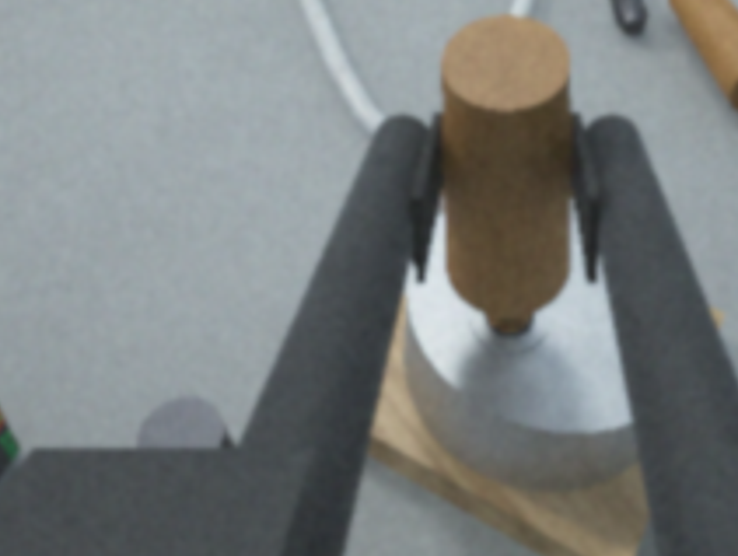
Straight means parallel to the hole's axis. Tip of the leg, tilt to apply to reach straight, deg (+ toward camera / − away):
9°
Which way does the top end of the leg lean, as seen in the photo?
Left
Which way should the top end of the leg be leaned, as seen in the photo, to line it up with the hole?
Right
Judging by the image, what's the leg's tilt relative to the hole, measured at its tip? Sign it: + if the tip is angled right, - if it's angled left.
6°
